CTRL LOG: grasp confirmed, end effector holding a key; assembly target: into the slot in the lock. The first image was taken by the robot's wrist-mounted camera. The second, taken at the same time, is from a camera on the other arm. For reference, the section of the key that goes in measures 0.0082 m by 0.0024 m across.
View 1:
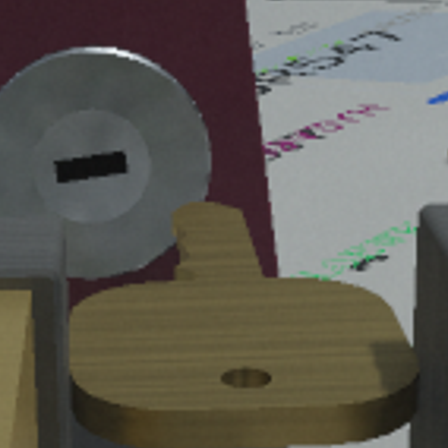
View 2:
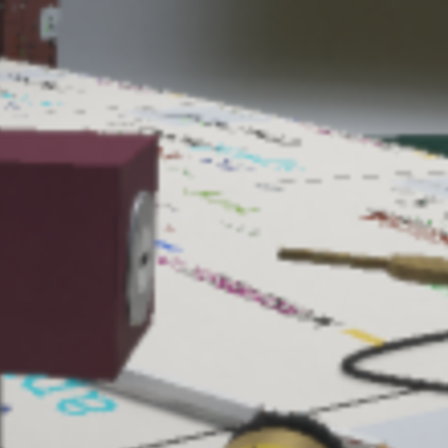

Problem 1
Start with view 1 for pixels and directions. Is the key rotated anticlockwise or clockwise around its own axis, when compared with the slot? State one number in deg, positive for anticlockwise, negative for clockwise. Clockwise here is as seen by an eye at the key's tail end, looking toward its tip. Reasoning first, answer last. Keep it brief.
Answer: Across its tip, its midline runs from x=186, y=213 to x=210, y=212
Matched to the slot, that would run from x=186, y=215 to x=210, y=211
So it's rolled about 7° clockwise
=> -7

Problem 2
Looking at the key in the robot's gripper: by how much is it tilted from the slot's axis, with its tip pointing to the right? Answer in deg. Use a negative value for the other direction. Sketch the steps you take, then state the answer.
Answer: Tip at x=198, y=213
50 mm back along its center line: x=250, y=417
If it were straight, that would be at x=235, y=398
The difference has a component of 16.9 px to the right
At about 13.08 px/mm, that's 16.9 / 13.08 = 1.3 mm
Its tail end leans asin(1.3 / 50) = 1° that way, so its tip points to the left
=> -1

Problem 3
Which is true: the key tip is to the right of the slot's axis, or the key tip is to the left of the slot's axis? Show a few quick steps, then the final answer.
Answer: Tip at x=198, y=213, slot at x=91, y=167
Gap along the axis ≈ 27.5 mm
Pushed straight in, it lands at x=185, y=147
Its miss has a component of 93.6 px to the right
Scale that way ≈ 8.34 px/mm
Offset = 93.6 / 8.34 = 11.2 mm
=> right

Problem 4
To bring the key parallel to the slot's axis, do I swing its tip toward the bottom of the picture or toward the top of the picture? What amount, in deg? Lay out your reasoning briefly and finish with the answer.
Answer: Tip at x=198, y=213
50 mm back along its center line: x=250, y=417
If it were straight, that would be at x=235, y=398
The difference has a component of 18.7 px toward the bottom of the picture
At about 11.93 px/mm, that's 18.7 / 11.93 = 1.6 mm
Its tail end leans asin(1.6 / 50) = 2° that way, so its tip points toward the top of the picture
=> down, 2°

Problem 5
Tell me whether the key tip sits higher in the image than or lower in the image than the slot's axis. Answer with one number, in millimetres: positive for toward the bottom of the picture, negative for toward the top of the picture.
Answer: -2.6

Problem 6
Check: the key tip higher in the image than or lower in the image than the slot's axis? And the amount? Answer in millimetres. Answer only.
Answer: higher, 2.6 mm

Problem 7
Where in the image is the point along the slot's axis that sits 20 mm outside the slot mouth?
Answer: x=90, y=214

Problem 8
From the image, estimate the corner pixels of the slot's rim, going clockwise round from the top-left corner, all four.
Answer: x=54, y=161, x=124, y=150, x=128, y=172, x=57, y=183

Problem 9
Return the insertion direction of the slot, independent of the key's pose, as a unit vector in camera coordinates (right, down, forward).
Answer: [0.09, -0.36, 0.93]

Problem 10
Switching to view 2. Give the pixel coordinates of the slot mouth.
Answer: x=144, y=259

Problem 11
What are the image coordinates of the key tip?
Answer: x=278, y=253

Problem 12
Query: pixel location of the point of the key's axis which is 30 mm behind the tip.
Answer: x=414, y=268

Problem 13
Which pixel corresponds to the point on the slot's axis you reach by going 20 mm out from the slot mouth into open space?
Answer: x=237, y=265

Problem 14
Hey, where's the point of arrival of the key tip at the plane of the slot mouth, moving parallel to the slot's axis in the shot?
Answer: x=154, y=245

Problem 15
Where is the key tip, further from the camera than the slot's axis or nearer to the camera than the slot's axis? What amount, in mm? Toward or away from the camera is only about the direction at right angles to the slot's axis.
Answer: further, 11.1 mm
